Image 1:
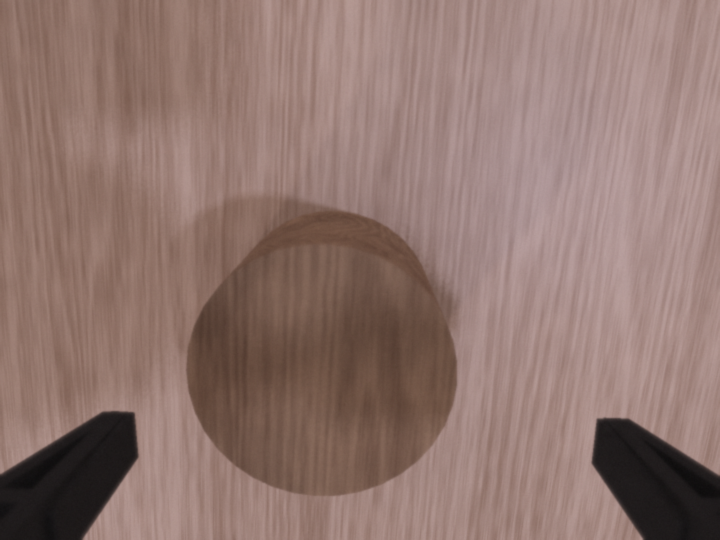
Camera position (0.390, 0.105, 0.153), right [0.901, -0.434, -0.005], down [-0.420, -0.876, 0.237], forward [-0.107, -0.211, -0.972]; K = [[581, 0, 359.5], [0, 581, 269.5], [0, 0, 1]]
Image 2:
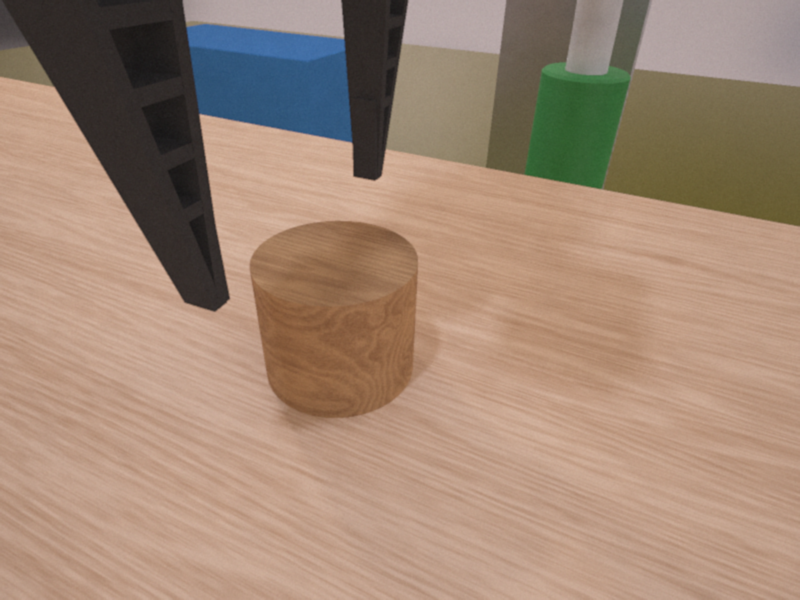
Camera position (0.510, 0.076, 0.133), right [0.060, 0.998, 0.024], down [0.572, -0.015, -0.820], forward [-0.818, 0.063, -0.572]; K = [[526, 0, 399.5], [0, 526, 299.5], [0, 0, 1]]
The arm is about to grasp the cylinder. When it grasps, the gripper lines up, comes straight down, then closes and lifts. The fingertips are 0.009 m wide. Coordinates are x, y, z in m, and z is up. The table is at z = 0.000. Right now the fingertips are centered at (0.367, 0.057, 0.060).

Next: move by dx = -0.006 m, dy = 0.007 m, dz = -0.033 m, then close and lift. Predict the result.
It's held firmly, and lifts cleanly.

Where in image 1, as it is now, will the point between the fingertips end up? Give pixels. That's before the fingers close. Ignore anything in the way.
(328, 351)

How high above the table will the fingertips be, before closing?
0.027 m
